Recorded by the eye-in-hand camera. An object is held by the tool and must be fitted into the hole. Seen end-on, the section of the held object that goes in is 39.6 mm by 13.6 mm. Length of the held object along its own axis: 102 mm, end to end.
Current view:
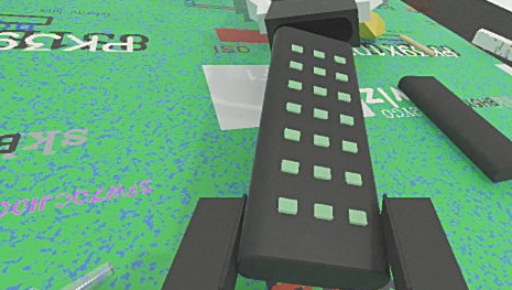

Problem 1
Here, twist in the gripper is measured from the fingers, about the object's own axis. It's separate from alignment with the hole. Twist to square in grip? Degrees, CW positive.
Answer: -18°

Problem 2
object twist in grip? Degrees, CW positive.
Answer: +18°

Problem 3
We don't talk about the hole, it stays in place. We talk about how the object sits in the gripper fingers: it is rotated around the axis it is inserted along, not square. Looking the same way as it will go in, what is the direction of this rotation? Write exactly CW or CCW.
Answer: CW

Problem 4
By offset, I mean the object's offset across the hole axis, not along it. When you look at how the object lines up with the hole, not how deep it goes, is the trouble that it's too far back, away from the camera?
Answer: Yes

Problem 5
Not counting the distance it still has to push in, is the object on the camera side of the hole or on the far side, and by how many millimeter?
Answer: On the far side, 2.7 mm.

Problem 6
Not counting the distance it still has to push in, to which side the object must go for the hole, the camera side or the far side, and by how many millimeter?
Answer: To the camera side, 2.7 mm.

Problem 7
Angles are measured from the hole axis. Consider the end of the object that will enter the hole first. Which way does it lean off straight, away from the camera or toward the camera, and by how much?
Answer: Toward the camera, 10°

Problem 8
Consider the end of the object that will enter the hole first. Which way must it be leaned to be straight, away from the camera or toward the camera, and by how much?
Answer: Away from the camera, 10°

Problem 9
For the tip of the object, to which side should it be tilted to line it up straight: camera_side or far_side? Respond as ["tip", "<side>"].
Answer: ["tip", "far_side"]

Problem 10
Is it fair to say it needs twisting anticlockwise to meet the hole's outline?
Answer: Yes

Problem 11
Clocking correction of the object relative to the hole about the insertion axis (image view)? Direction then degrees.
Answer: CCW 25 deg

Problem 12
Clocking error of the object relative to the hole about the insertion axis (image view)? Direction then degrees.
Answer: CW 25 deg
